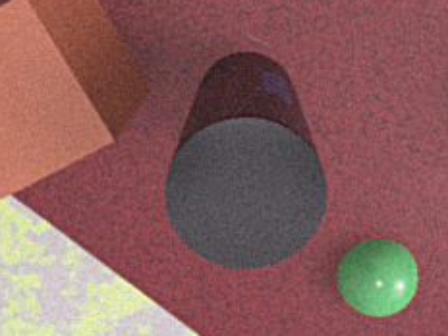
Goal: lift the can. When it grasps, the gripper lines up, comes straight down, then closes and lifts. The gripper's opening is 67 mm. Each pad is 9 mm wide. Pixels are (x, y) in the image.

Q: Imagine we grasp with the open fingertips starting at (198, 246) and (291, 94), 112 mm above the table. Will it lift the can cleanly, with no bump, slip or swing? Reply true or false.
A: true
